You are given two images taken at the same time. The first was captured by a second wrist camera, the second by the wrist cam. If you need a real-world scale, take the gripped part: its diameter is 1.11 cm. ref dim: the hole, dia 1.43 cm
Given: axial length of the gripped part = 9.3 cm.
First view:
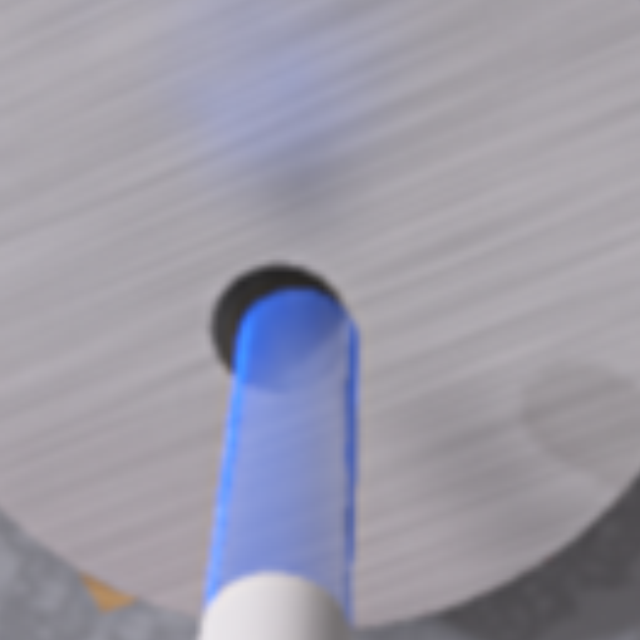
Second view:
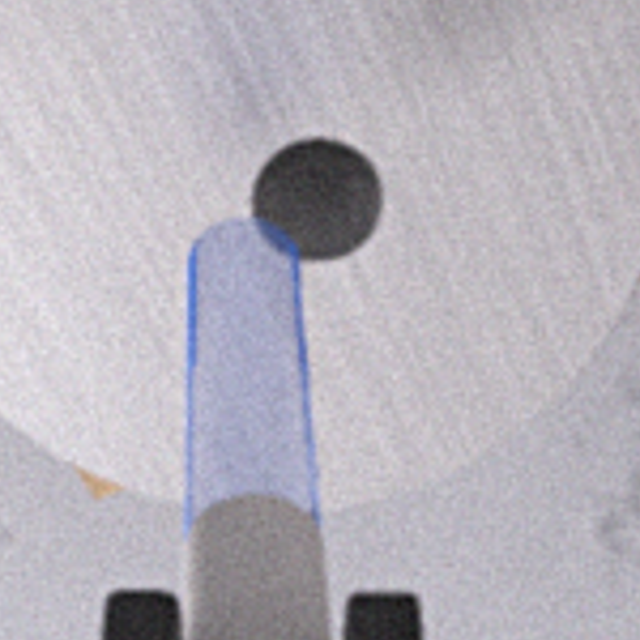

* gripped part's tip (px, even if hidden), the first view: (300, 340)
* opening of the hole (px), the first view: (280, 329)
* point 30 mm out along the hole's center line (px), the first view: (276, 477)
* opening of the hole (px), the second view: (317, 201)
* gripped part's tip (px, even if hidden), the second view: (243, 264)
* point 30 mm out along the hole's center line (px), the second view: (324, 339)
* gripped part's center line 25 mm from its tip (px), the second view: (248, 402)
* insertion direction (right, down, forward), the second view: [0.00, -0.63, 0.78]
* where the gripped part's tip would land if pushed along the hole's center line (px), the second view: (244, 185)
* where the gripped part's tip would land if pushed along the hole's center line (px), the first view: (300, 258)
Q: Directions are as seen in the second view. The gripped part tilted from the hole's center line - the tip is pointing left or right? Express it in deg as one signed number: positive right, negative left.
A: -1.6
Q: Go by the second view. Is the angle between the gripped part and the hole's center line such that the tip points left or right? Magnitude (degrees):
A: 1.6° left
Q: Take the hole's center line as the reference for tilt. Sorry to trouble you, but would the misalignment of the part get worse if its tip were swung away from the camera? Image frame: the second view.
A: No
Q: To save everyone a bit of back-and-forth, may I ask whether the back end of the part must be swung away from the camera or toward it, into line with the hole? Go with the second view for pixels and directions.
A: Toward
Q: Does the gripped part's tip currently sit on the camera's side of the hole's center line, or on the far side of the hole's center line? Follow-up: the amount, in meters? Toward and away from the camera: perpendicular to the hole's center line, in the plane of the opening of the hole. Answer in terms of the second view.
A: 0.002 m to the camera's side
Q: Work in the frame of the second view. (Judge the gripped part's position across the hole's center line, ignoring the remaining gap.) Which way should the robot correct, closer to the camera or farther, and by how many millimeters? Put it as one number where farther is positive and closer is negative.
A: +2 mm
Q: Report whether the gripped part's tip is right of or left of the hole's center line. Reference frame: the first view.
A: right
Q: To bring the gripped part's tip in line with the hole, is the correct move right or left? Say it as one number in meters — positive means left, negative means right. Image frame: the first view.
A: +0.002
